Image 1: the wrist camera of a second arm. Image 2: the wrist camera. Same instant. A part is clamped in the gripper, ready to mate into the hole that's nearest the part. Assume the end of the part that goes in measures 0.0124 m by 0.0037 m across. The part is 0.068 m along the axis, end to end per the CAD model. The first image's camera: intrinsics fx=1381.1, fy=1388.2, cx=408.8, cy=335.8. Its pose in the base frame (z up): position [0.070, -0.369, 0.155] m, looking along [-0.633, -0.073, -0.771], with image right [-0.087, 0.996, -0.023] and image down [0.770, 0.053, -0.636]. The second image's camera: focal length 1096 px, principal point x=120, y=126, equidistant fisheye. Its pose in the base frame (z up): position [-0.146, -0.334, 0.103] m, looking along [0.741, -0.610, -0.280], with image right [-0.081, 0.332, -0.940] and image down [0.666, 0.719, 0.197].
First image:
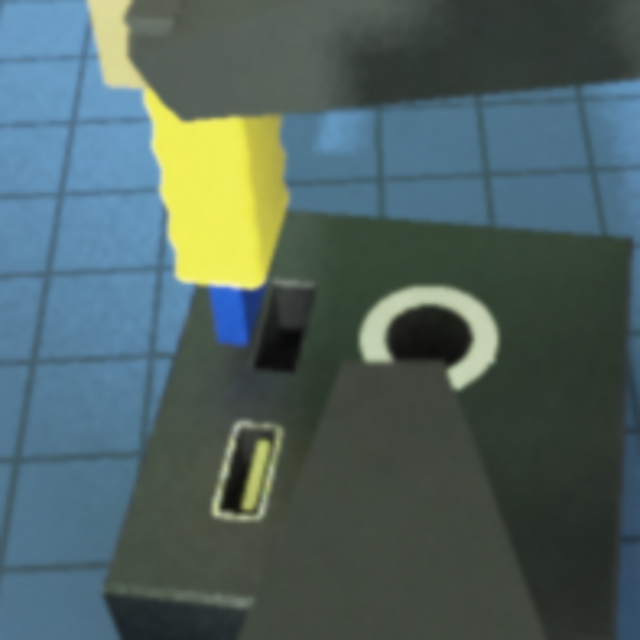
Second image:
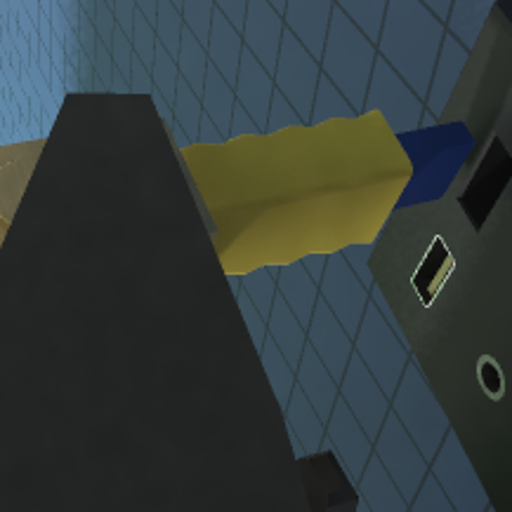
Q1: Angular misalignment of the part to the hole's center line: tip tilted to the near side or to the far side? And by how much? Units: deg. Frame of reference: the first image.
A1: 3 degrees to the near side
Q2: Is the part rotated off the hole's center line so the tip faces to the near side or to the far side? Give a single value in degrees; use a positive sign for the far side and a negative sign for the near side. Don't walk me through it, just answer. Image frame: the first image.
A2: -3
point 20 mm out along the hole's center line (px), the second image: x=357, y=218
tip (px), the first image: x=244, y=309
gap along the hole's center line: 2.5 mm
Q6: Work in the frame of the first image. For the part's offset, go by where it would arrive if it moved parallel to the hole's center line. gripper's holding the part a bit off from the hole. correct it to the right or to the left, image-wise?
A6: to the right
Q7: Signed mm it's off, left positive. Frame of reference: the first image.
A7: 4.6 mm
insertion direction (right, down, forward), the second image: [0.94, -0.20, 0.28]
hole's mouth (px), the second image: x=485, y=183
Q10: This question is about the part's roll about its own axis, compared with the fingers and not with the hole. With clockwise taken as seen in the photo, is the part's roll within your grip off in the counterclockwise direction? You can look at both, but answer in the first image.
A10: No
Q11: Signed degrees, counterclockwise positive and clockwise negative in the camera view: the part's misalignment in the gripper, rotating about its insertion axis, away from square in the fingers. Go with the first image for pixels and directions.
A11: -15°
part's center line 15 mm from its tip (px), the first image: x=232, y=221
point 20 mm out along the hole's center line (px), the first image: x=268, y=214
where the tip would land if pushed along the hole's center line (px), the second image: x=467, y=156
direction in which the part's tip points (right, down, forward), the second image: [0.93, -0.16, 0.33]
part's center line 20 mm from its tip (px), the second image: x=327, y=188
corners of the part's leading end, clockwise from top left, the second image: x=463, y=121, x=476, y=142, x=442, y=196, x=431, y=176
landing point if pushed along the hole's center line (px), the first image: x=246, y=322
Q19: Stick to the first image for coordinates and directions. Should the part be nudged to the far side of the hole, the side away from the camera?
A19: No
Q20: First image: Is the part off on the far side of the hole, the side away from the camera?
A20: Yes
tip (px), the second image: x=453, y=159
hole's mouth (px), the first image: x=284, y=325
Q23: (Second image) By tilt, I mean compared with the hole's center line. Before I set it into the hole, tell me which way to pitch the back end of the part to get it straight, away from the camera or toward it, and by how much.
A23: Away from the camera by 3°
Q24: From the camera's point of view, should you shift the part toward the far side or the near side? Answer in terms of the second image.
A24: The near side
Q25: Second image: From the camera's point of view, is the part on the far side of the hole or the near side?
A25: The far side
